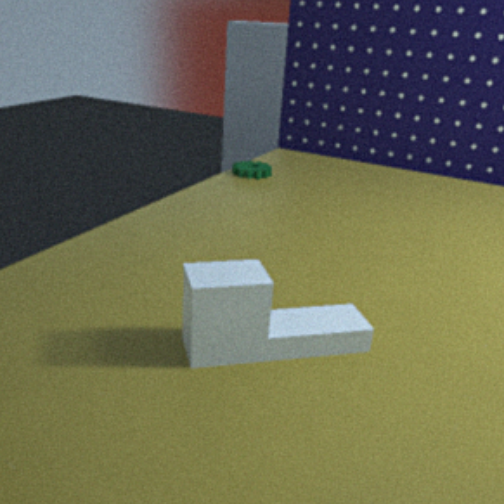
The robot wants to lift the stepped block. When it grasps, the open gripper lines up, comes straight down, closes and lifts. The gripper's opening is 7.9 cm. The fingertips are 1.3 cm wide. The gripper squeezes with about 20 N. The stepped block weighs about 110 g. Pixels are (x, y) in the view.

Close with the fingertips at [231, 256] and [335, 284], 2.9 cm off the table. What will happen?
The fingers miss it, and close on air.
